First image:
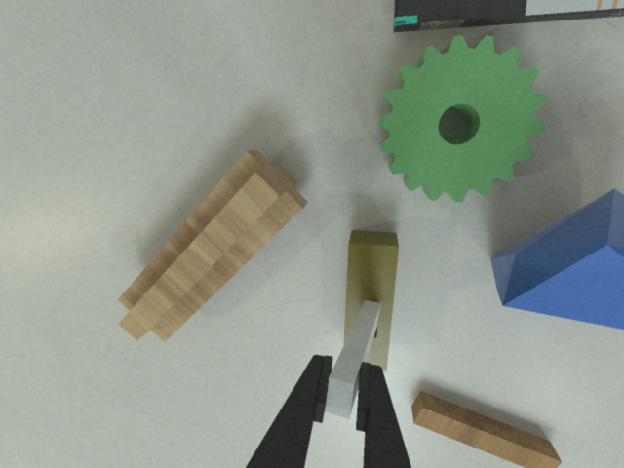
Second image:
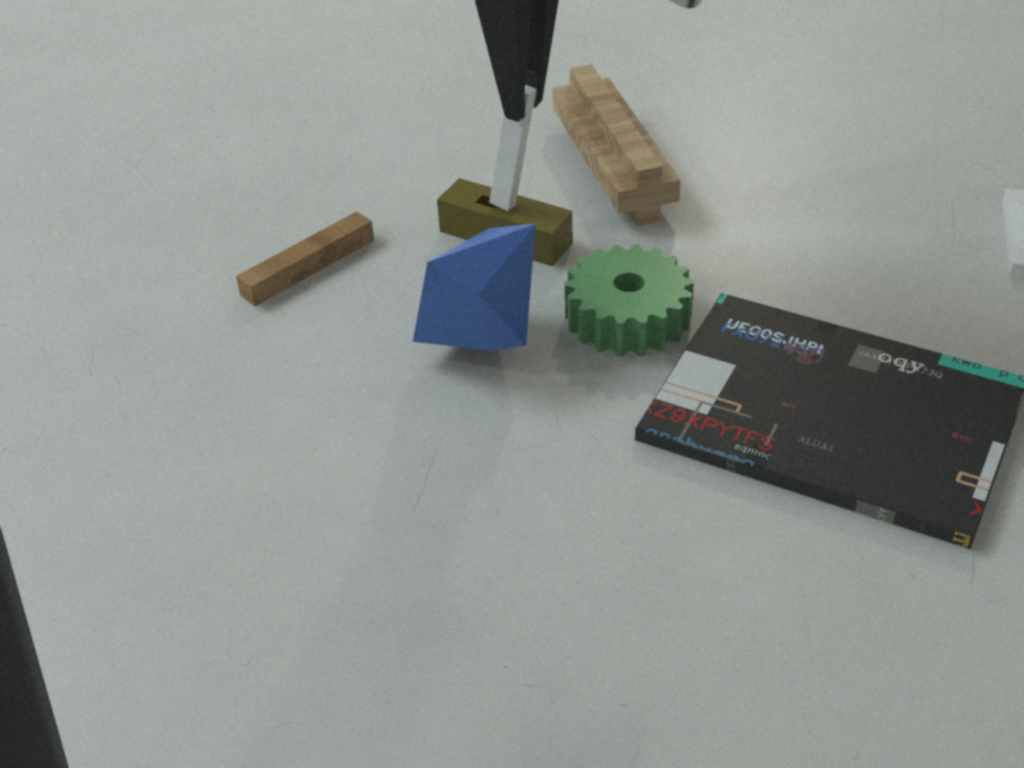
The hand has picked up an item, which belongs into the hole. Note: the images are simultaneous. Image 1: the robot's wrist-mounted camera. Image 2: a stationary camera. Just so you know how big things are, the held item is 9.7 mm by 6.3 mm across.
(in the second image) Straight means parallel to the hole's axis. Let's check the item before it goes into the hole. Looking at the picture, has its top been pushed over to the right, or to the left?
Right
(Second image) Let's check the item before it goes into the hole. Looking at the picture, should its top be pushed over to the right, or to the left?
Left
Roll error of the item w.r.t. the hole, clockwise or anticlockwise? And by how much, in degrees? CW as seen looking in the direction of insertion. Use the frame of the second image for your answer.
clockwise, 3°
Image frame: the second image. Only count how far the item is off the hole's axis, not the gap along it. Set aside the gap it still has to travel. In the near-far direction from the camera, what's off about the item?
It's too near the camera.
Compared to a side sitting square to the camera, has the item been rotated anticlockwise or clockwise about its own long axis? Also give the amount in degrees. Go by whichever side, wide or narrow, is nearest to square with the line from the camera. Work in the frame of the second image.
clockwise, 28°
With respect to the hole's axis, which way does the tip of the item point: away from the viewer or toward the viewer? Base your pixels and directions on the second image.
toward
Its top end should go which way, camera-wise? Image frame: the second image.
Toward the camera.
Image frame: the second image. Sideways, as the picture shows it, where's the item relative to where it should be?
Too far right
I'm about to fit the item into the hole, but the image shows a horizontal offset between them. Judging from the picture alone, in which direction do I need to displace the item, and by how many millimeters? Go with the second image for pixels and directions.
Left, 6.0 mm.
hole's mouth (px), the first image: (369, 326)
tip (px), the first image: (371, 312)
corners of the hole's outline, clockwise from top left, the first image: (361, 315), (378, 316), (376, 338), (360, 336)
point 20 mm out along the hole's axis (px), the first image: (368, 357)
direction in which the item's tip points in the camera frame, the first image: [0.30, -0.16, 0.94]
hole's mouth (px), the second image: (488, 201)
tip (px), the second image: (502, 203)
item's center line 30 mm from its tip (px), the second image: (512, 143)
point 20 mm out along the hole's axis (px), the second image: (486, 162)
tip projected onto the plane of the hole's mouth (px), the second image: (502, 206)
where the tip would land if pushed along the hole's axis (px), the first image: (371, 311)
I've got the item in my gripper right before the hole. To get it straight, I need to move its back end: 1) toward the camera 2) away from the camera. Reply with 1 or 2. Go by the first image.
2
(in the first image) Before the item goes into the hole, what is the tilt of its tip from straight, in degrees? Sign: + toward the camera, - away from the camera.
-8°
